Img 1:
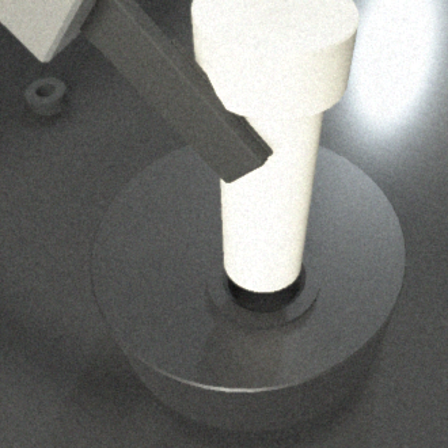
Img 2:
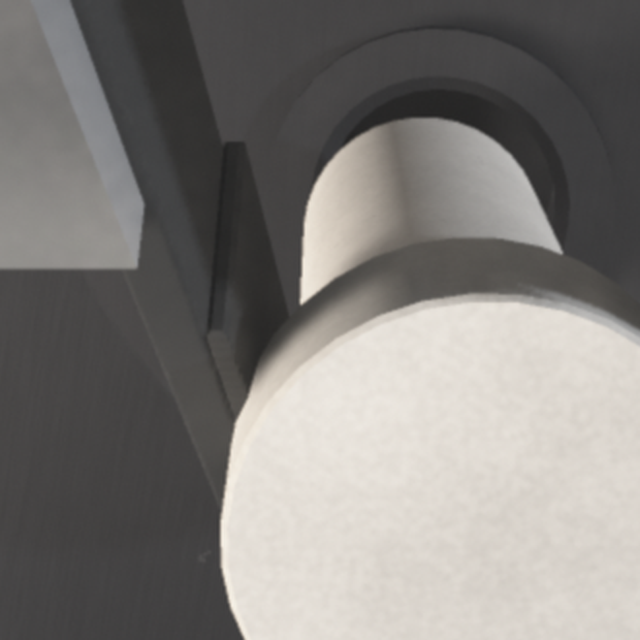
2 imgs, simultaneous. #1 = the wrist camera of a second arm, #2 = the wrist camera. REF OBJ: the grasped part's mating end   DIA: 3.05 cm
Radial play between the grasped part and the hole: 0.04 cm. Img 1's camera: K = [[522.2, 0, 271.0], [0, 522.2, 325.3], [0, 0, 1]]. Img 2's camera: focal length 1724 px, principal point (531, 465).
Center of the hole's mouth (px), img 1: (264, 276)
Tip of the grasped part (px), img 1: (262, 261)
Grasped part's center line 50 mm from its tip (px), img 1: (268, 157)
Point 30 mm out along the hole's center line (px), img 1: (261, 230)
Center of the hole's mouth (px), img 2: (440, 207)
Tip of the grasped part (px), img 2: (423, 236)
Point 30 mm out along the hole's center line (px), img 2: (428, 264)
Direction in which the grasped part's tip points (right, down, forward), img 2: [-0.11, -0.38, 0.92]
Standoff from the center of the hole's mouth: 13.2 mm
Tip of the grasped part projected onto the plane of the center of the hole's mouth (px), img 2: (429, 212)
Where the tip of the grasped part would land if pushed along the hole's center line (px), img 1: (263, 279)
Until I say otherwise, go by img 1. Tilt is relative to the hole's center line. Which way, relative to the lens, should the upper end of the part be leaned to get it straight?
Toward the lens
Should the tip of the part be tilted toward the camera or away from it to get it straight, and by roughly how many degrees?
Away from the camera, 5.0°
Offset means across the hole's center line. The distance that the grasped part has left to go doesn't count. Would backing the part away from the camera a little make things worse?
No
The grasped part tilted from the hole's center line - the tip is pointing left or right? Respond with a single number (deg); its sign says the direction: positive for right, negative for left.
-4.0
